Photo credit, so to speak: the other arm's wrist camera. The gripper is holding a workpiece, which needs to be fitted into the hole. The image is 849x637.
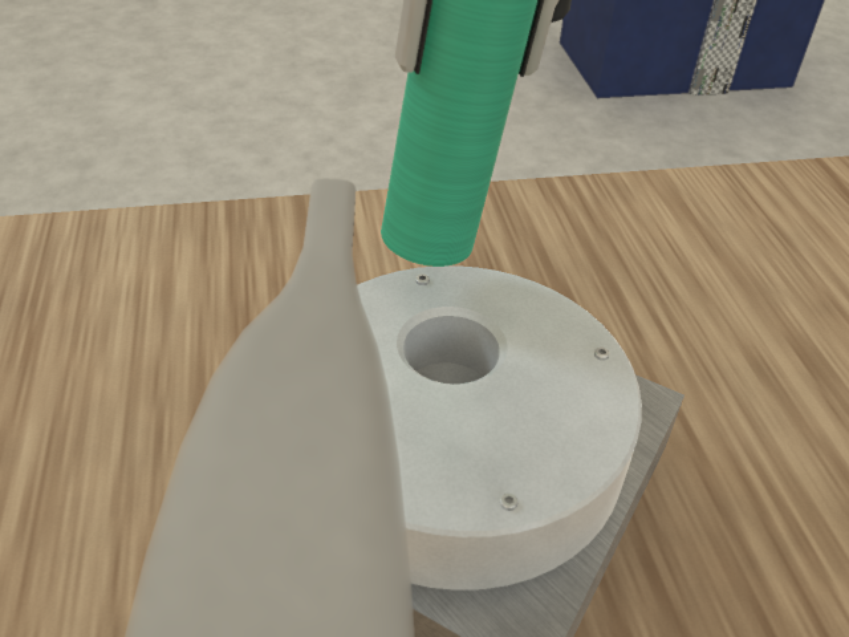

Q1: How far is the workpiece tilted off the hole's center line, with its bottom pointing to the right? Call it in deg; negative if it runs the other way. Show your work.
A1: Bottom at [427, 237]
50 mm back along its center line: [461, 80]
If it were straight, that would be at [434, 81]
The difference has a component of 26.0 px to the right
At about 3.88 px/mm, that's 26.0 / 3.88 = 6.7 mm
Its upper end leans asin(6.7 / 50) = 8° that way, so its bottom points to the left
=> -8

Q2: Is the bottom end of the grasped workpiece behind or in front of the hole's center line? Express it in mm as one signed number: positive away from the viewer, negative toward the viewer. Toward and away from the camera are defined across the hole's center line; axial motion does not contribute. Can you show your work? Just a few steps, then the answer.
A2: Bottom at [427, 237], hole at [452, 343]
Gap along the axis ≈ 19.2 mm
Pushed straight in, it lands at [424, 287]
Its miss has a component of 54.6 px away from the viewer
Scale that way ≈ 2.23 px/mm
Offset = 54.6 / 2.23 = 24.5 mm
=> 24.5

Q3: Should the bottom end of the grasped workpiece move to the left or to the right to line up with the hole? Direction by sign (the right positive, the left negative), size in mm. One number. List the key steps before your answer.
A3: Bottom at [427, 237], hole at [452, 343]
Gap along the axis ≈ 19.2 mm
Pushed straight in, it lands at [424, 287]
Its miss has a component of 30.6 px to the left
Scale that way ≈ 3.31 px/mm
Offset = 30.6 / 3.31 = 9.2 mm
=> 9.2
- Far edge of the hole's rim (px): [453, 311]
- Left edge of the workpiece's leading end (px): [381, 229]
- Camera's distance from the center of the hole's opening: 24.3 cm
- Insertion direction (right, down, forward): [-0.04, 0.73, 0.68]
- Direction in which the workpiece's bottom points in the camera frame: [-0.17, 0.75, 0.63]
